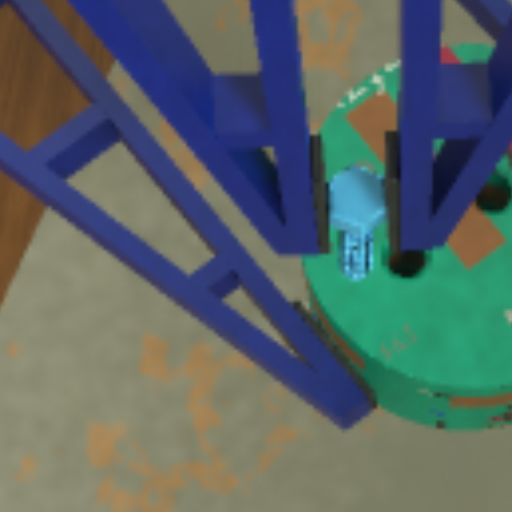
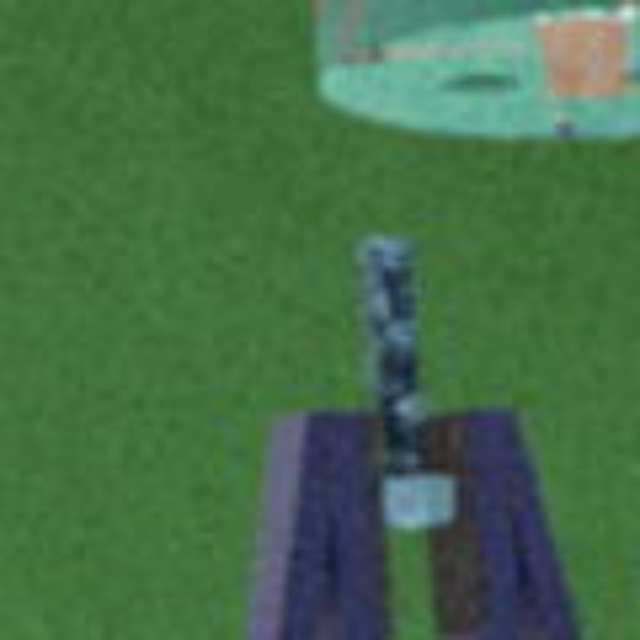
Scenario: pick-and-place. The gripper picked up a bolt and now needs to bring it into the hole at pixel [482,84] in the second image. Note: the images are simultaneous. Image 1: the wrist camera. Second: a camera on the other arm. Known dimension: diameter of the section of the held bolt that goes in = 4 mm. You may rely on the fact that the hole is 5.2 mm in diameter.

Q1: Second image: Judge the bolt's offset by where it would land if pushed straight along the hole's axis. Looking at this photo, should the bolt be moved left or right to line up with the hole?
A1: It should be moved right.

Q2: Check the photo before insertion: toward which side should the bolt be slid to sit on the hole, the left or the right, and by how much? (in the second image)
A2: The right, 7.9 mm

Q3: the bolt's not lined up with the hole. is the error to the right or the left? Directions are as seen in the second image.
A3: to the left

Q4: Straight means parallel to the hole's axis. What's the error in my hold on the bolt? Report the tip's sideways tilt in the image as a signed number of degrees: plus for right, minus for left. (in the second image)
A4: -2°
